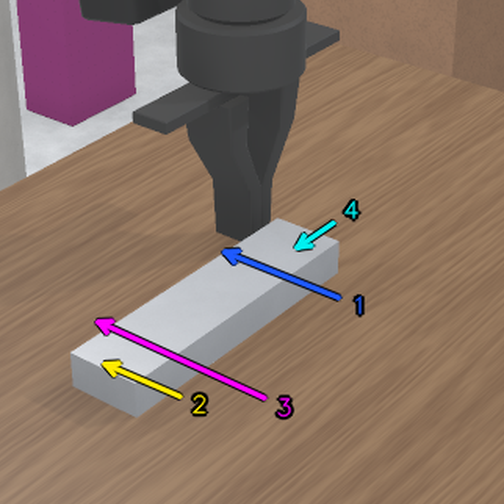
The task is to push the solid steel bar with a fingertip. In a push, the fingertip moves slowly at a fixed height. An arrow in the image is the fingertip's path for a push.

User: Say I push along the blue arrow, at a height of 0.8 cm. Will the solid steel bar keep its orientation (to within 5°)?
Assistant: No
